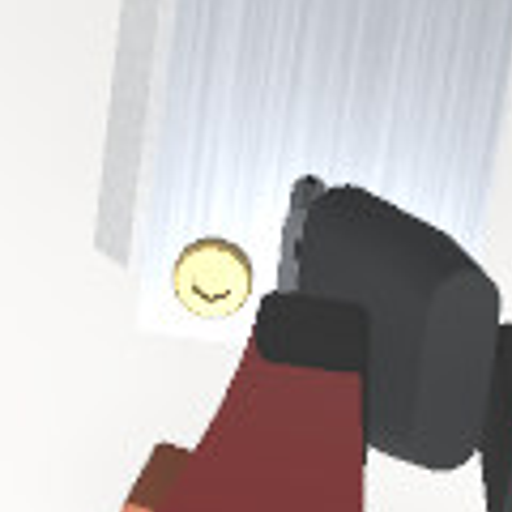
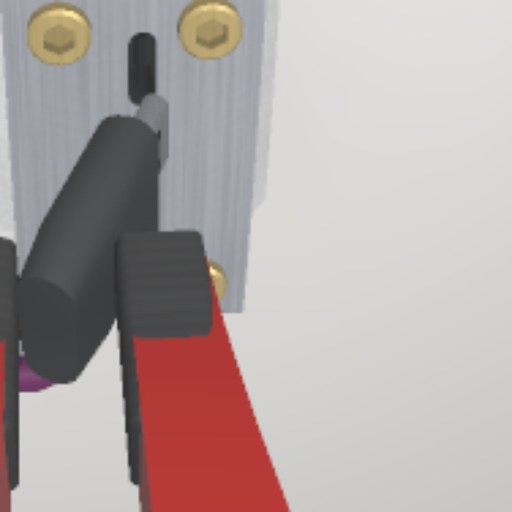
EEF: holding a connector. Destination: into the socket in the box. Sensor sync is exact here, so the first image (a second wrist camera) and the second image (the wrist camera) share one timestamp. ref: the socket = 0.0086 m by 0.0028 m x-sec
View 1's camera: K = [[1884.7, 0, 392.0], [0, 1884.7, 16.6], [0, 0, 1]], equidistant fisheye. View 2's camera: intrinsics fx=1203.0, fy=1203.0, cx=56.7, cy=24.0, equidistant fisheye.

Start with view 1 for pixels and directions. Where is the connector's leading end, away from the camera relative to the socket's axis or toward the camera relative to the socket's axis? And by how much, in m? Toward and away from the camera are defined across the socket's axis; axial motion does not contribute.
toward, 0.0005 m
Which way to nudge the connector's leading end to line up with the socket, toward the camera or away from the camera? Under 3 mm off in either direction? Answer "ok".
ok
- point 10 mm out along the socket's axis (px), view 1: (299, 272)
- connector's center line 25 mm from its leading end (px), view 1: (450, 368)
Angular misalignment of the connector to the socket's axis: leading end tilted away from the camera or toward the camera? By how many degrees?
away, 6.5°
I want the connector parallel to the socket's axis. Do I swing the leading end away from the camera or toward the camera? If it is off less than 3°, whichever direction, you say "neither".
toward
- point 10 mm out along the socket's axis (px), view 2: (151, 127)
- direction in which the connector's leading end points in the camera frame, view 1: [-0.43, -0.14, 0.89]
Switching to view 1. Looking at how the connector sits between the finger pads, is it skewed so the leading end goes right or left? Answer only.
left
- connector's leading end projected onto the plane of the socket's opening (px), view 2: (148, 73)
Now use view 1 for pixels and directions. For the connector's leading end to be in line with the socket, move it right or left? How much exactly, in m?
right, 0.0006 m
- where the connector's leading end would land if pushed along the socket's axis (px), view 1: (297, 221)
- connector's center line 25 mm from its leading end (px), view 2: (52, 325)
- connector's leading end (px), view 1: (292, 263)
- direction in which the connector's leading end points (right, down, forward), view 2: [0.38, -0.56, 0.73]
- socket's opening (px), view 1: (304, 228)
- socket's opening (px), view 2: (142, 69)
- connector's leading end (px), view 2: (156, 127)
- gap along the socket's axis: 0.0094 m
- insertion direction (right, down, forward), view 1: [-0.01, -0.22, 0.98]
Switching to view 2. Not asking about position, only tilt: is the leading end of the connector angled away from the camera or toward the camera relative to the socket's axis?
toward
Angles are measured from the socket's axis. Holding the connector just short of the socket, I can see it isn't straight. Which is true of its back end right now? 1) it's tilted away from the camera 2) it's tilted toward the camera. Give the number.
1
